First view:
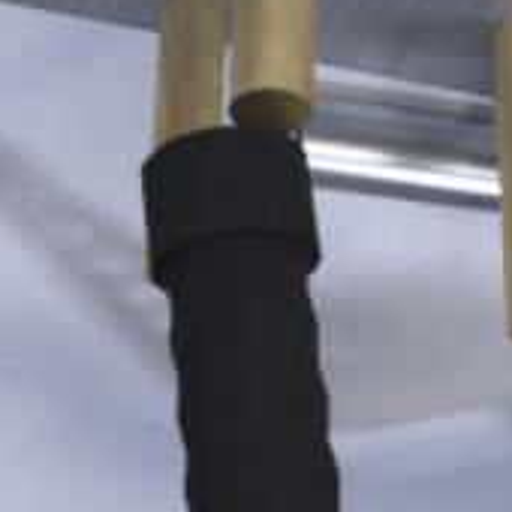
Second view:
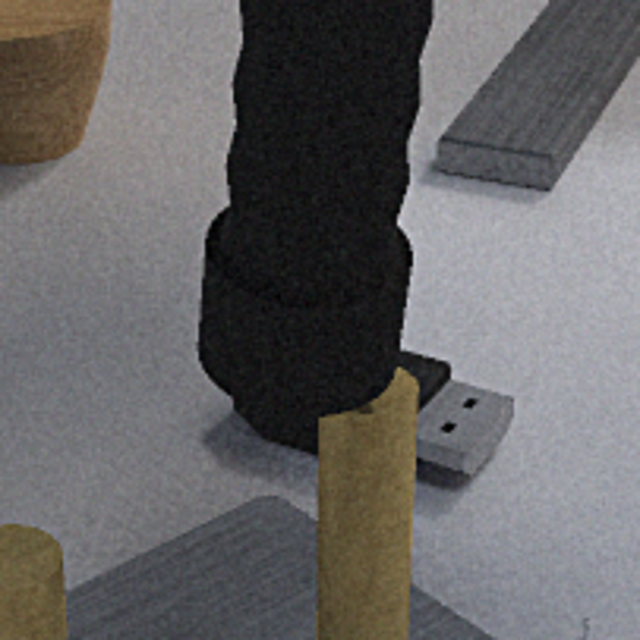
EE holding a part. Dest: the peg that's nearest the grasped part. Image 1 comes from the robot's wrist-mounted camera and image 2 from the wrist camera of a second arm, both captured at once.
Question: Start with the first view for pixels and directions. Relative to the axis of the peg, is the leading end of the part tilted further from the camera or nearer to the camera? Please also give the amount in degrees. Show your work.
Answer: If it were straight, the part would be seen about 59° from end-on
It's seen about 62° from end-on
Its rear end leans 62 - 59 = 3° further from the camera, so its leading end points nearer to the camera
=> 3° nearer
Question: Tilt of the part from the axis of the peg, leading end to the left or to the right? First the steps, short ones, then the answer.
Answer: Leading end at (224, 165)
30 mm back along its center line: (257, 449)
If it were straight, that would be at (212, 444)
The difference has a component of 45.1 px to the right
At about 10.85 px/mm, that's 45.1 / 10.85 = 4.2 mm
Its rear end leans asin(4.2 / 30) = 8° that way, so its leading end points to the left
=> Left
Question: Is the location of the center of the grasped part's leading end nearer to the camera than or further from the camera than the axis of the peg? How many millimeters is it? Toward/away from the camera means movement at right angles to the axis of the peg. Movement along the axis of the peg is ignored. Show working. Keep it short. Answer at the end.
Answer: The first view: leading end at (224, 165), peg at (270, 112)
The second view: leading end at (297, 355), peg at (368, 387)
Let g be the gap along the axis, d the offset away from the first view's camera, and s the offset to the right in the first view
s ≈ -4.5 mm
In the first view it looks 5.4 mm out along the axis: 0.84 g + 0.55 d + 0.01 s = 5.4
In the second view it looks 2.5 mm out along the axis: 0.85 g - 0.45 d - 0.27 s = 2.5
Solving: g = 3.7 mm, d = 4.2 mm
=> 4.2 mm further
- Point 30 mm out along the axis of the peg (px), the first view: (264, 389)
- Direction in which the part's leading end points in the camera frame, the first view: [-0.13, -0.90, 0.42]
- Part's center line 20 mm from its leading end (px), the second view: (319, 156)
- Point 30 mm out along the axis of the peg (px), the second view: (377, 62)
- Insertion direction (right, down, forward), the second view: [0.00, 0.86, 0.50]
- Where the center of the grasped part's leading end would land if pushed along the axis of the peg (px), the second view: (297, 393)
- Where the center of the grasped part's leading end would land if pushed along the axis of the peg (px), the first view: (225, 133)
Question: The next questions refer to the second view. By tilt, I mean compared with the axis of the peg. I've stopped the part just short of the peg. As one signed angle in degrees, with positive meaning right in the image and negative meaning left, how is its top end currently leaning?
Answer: 5°
